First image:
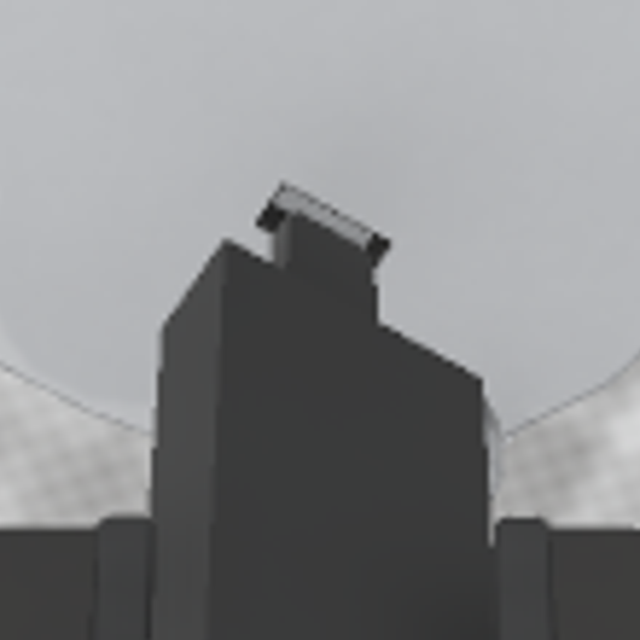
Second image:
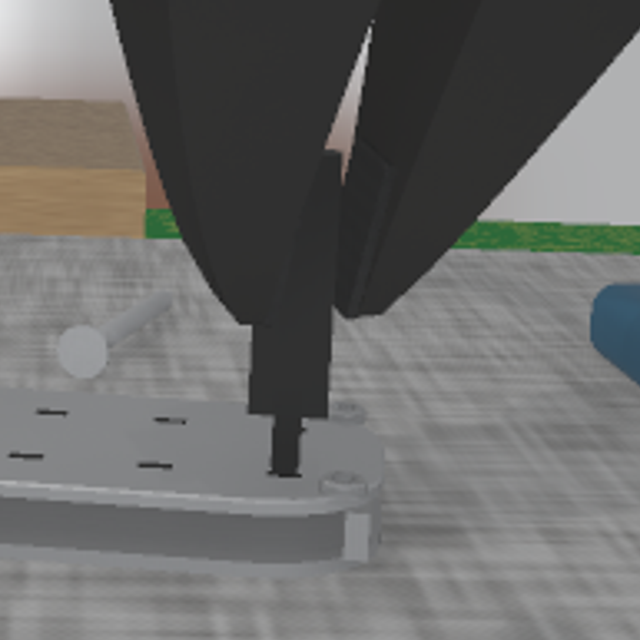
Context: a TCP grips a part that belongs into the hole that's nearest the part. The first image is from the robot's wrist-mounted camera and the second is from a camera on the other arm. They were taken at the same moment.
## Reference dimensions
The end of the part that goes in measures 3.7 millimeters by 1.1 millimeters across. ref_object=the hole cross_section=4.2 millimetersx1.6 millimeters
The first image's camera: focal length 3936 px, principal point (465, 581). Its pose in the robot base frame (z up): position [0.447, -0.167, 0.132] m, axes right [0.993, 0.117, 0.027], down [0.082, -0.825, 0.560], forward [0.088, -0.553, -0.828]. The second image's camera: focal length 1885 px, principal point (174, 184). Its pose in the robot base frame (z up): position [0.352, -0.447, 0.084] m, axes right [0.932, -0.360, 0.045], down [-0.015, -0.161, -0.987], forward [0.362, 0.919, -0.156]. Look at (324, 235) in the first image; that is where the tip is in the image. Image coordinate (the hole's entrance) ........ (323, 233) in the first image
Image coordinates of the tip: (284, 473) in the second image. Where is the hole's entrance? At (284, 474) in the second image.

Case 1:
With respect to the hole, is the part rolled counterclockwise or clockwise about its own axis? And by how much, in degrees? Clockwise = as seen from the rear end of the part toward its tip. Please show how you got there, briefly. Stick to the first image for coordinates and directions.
Across its tip, its midline runs from (292, 218) to (354, 252)
Matched to the hole, that would run from (292, 218) to (354, 252)
So it's rolled about 0°
Final answer: 0°
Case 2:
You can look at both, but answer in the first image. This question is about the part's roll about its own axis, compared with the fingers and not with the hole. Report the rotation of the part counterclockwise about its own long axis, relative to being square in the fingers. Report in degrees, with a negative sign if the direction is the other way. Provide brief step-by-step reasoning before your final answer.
Across its tip, its midline runs from (292, 218) to (354, 252)
Square in the fingers, that would run from (287, 235) to (360, 236)
So it's rolled about 32° clockwise
Final answer: -32
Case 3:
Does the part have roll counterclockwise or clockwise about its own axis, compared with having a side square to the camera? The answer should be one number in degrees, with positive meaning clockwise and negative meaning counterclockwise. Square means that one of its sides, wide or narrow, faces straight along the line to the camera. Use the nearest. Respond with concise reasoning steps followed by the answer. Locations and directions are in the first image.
Across its tip, its midline runs from (292, 218) to (354, 252)
Square to the camera, that would run from (287, 235) to (360, 236)
So it's rolled about 32° clockwise
Final answer: 32
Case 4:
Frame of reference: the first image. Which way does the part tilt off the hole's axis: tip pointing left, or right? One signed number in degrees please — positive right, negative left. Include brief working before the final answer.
Tip at (324, 235)
20 mm back along its center line: (322, 548)
If it were straight, that would be at (322, 548)
The difference has a component of 0.3 px left
At about 32.15 px/mm, that's 0.3 / 32.15 = 0.0 mm
Its rear end leans asin(0.0 / 20) = 0° that way
Final answer: 0
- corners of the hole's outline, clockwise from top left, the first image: (285, 188), (386, 244), (361, 278), (261, 222)
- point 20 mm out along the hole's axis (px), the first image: (322, 546)
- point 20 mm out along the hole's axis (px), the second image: (292, 323)
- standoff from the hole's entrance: 0.2 mm
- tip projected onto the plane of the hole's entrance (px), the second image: (284, 474)
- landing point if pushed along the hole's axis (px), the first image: (324, 233)
